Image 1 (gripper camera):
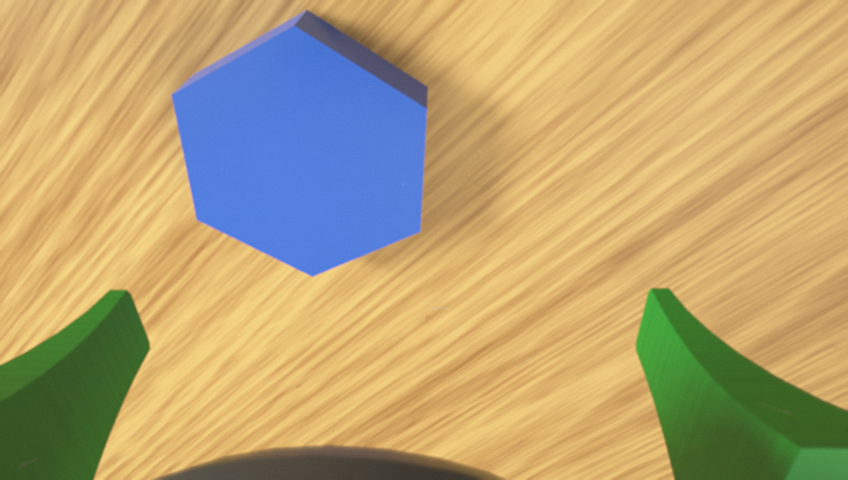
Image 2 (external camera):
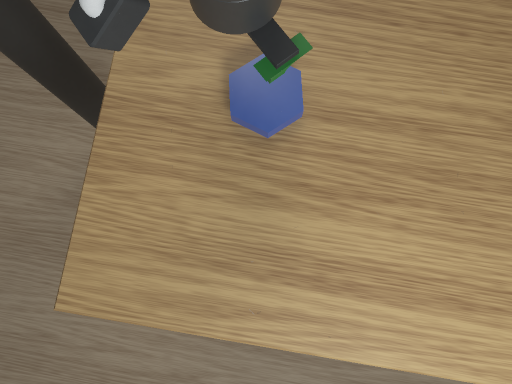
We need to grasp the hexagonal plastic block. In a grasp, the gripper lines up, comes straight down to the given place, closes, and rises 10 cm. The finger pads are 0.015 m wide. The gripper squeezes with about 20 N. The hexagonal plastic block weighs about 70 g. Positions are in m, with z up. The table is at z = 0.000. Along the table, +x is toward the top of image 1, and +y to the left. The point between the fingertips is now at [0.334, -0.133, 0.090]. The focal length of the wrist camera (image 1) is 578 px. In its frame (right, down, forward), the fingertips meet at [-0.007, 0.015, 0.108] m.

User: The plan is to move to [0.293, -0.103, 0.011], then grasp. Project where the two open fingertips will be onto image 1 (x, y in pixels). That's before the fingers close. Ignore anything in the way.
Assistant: [184, 255] and [458, 253]

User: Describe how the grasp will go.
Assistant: It slips out as the fingers close.

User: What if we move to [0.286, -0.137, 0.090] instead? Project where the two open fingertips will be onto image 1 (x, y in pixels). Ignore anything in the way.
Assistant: [211, 472] and [613, 475]

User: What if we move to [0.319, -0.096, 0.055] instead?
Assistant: [69, 272] and [438, 270]
